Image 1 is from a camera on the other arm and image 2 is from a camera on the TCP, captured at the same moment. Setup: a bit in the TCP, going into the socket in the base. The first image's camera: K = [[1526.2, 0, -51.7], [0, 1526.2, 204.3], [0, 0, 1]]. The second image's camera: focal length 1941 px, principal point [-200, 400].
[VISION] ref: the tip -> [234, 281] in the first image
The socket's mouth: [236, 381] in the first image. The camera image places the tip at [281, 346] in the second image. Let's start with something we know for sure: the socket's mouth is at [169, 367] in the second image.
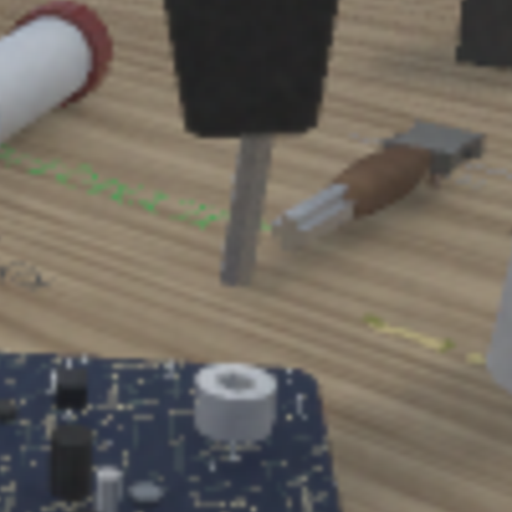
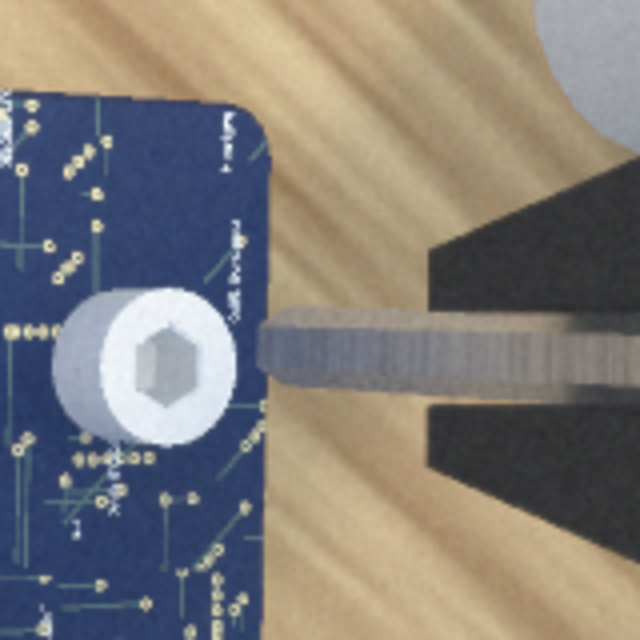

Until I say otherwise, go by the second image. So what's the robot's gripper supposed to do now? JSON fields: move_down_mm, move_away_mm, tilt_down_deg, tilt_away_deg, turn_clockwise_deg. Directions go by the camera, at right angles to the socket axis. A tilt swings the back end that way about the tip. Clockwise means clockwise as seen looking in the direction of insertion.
{"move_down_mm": 1.7, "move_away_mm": 1.1, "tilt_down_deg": -1, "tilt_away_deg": -4, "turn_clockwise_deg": 0}
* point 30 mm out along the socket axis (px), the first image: [248, 192]
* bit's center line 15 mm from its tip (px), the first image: [249, 186]
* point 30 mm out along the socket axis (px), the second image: [443, 377]
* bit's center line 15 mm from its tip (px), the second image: [448, 352]
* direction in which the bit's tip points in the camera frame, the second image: [-0.43, -0.05, 0.90]
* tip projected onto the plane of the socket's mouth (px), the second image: [157, 344]
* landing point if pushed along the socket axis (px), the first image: [228, 375]

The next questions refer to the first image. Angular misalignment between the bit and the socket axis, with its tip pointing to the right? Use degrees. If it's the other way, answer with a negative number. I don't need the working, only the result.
-4

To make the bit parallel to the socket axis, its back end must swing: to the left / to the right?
left
